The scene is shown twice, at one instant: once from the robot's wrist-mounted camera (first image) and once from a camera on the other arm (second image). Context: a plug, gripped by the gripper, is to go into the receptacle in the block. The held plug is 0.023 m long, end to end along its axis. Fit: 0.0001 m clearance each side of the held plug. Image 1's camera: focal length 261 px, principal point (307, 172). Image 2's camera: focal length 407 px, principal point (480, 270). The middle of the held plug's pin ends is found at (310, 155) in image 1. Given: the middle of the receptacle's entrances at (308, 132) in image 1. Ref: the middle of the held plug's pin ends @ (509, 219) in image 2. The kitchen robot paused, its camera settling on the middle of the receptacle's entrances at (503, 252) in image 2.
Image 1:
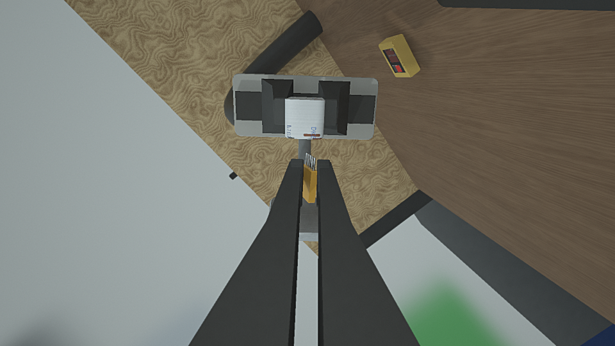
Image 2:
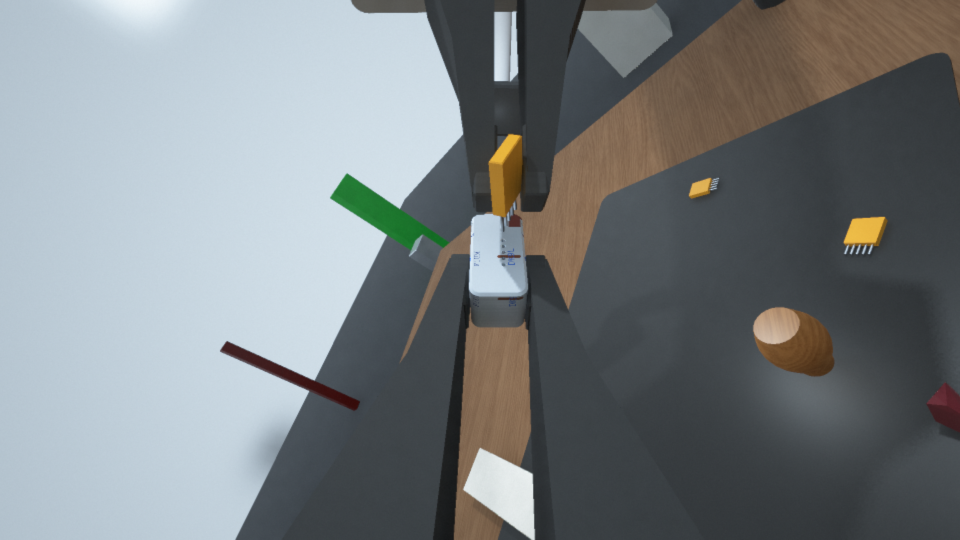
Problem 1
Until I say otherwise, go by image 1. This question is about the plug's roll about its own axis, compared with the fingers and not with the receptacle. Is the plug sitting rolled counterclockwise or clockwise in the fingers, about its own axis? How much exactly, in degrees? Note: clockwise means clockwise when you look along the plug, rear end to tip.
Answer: Clockwise, 22 deg

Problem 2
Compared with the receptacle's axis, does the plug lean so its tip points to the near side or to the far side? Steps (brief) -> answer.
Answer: Tip at (310, 155)
20 mm back along its center line: (306, 193)
If it were straight, that would be at (309, 192)
The difference has a component of 0.5 px to the near side
At about 0.74 px/mm, that's 0.5 / 0.74 = 0.7 mm
Its rear end leans asin(0.7 / 20) = 2° that way, so its tip points to the far side
Final answer: Far side

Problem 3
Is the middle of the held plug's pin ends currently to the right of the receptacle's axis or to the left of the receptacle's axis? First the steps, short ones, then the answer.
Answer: Tip at (310, 155), receptacle at (308, 132)
Gap along the axis ≈ 10.7 mm
Pushed straight in, it lands at (311, 133)
Its miss has a component of 3.1 px right
Scale that way ≈ 2.07 px/mm
Offset = 3.1 / 2.07 = 1.5 mm
Final answer: Right

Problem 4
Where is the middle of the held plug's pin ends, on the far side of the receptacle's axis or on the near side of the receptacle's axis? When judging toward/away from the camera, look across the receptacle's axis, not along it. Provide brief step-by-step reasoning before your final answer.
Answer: Image 1: tip at (310, 155), receptacle at (308, 132)
Image 2: tip at (509, 219), receptacle at (503, 252)
Let g be the gap along the axis, d the offset away from image 1's camera, and s the offset to the right in image 1
s ≈ 1.5 mm
In image 1 it looks 11.0 mm out along the axis: 0.99 g - 0.16 d = 11.0
In image 2 it looks 9.2 mm out along the axis: 0.7 g - 0.71 d + 0.03 s = 9.2
Solving: g = 10.7 mm, d = -2.3 mm
Final answer: Near side

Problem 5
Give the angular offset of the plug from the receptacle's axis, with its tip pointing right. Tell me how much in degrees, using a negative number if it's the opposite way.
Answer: 4

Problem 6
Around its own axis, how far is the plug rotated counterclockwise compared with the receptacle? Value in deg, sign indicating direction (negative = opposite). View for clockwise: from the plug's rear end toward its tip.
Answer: -22

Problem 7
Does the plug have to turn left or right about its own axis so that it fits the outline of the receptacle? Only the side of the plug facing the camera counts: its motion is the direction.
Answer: Left
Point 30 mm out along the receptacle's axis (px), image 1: (306, 189)
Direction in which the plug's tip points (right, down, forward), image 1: [0.10, -0.96, -0.28]
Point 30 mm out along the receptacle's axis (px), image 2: (505, 166)
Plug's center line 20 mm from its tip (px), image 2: (506, 157)
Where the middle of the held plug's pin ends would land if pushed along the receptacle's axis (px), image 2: (508, 246)

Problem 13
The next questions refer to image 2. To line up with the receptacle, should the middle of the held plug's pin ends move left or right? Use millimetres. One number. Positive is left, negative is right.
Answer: 1.4

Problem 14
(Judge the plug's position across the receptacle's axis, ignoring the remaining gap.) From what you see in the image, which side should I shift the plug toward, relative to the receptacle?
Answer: The left
